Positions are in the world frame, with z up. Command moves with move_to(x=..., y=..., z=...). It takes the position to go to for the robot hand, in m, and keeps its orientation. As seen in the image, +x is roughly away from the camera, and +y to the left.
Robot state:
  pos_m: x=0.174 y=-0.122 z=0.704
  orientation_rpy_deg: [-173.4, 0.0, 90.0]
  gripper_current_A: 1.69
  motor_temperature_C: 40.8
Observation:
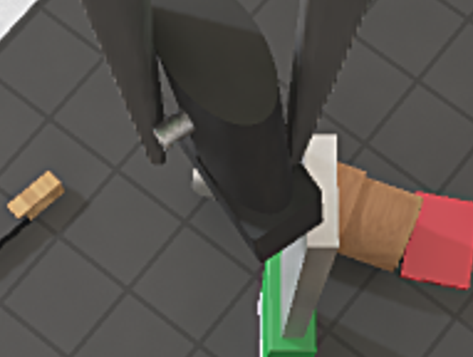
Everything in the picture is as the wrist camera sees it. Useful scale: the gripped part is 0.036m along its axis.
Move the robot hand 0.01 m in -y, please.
move_to(x=0.174, y=-0.132, z=0.704)
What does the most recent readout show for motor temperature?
40.8 C
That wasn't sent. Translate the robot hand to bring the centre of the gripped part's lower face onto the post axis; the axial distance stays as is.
move_to(x=0.175, y=-0.137, z=0.704)
